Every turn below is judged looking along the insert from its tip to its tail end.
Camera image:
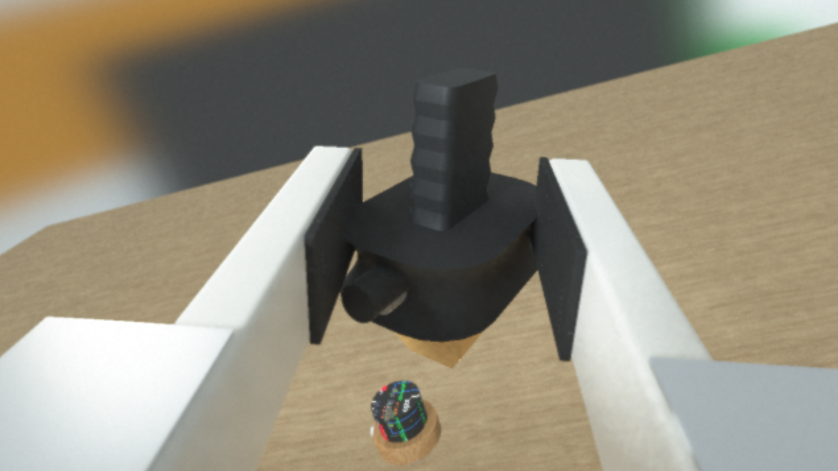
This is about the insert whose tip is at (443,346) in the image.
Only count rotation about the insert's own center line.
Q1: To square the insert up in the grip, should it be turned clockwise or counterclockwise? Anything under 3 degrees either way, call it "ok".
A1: Clockwise
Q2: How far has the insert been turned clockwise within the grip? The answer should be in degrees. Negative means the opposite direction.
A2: -28
